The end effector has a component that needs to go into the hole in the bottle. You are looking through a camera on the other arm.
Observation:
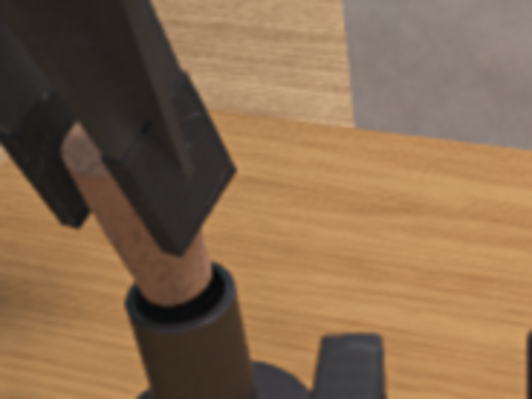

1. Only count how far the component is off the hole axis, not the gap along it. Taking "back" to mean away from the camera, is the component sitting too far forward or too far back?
too far back

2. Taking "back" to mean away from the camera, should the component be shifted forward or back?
forward

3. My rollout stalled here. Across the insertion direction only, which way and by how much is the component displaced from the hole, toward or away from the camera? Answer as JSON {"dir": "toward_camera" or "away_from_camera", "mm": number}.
{"dir": "away_from_camera", "mm": 2.8}

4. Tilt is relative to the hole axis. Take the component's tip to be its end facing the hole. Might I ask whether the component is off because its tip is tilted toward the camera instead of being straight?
No

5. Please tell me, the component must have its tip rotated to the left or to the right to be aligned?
To the left.
